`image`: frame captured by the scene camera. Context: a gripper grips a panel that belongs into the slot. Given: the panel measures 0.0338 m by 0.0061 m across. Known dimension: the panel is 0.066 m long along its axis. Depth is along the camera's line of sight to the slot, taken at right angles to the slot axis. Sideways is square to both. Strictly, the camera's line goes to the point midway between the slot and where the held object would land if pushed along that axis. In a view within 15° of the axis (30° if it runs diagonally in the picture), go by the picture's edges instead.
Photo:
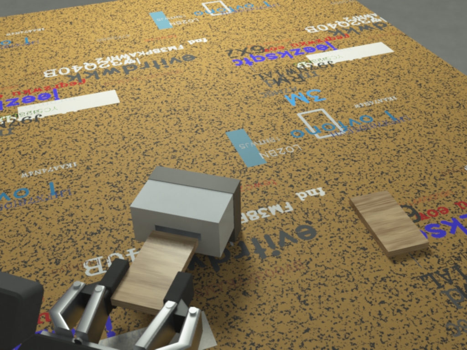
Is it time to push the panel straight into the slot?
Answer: Yes. It's lined up and straight, so guide it straight in.
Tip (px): (175, 237)
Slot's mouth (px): (177, 232)
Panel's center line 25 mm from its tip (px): (161, 261)
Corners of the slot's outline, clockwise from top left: (154, 224), (200, 233), (201, 241), (155, 232)
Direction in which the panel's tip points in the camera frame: [0.29, -0.57, 0.77]
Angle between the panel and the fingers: 0.3°
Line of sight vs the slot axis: 47.6°
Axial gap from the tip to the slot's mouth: 5 mm
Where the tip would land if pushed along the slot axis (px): (177, 232)
